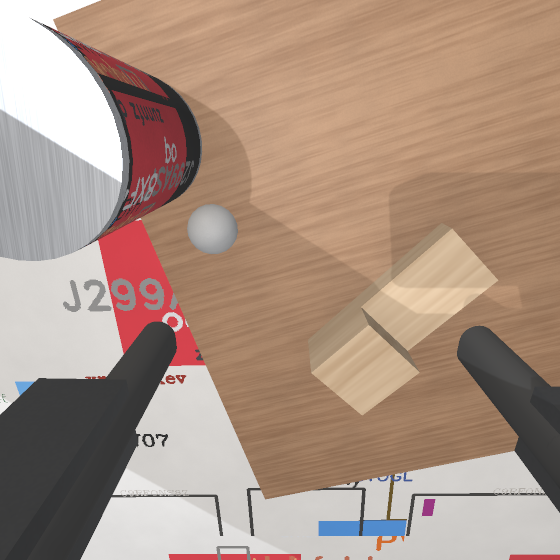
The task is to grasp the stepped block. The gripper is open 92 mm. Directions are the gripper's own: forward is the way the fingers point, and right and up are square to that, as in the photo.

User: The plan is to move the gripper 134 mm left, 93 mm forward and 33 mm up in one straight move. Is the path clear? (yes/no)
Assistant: no

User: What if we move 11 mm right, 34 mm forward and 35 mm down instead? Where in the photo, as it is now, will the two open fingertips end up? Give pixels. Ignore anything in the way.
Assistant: (230, 367) and (433, 371)

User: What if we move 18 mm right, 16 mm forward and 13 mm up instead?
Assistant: (236, 285) and (494, 288)
